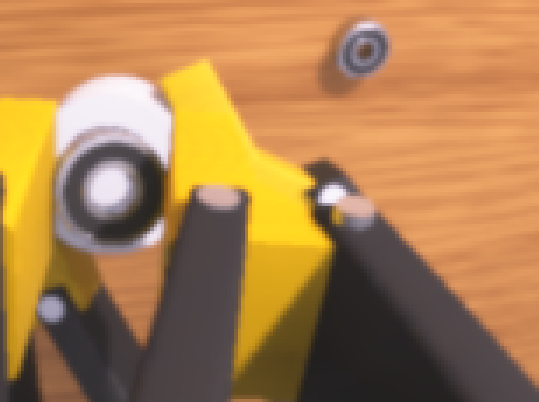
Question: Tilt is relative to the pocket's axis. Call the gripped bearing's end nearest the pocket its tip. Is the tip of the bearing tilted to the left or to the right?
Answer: The tip is tilted to the left.

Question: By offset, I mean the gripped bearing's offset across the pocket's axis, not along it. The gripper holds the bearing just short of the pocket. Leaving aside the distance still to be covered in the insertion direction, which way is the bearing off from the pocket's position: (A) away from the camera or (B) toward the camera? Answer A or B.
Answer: B

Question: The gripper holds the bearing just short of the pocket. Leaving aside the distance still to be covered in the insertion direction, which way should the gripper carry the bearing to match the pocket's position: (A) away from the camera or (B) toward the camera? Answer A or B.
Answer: A

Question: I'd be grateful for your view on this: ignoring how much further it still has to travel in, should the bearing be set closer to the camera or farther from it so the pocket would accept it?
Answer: farther
